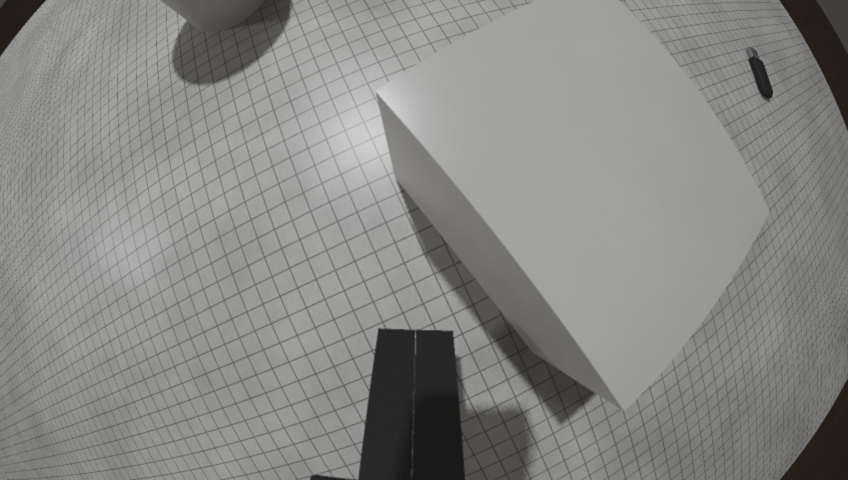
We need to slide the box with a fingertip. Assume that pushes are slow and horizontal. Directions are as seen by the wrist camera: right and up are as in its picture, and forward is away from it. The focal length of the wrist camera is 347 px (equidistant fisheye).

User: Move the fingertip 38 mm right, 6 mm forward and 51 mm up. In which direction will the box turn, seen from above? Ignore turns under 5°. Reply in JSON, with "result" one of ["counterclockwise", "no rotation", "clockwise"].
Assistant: {"result": "clockwise"}
